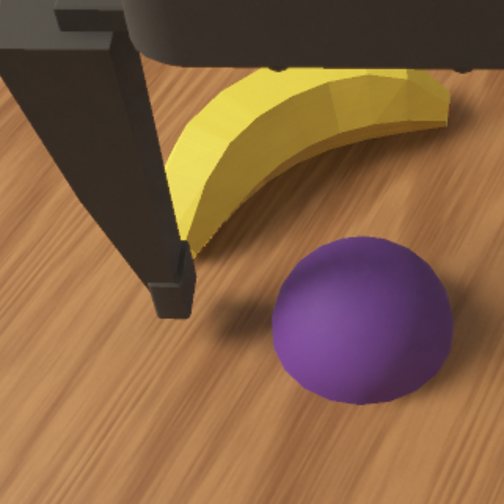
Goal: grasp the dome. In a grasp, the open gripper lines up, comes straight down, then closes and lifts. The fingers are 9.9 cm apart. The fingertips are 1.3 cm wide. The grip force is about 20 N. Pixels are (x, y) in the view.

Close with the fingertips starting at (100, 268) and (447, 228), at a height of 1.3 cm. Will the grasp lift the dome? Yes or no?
No
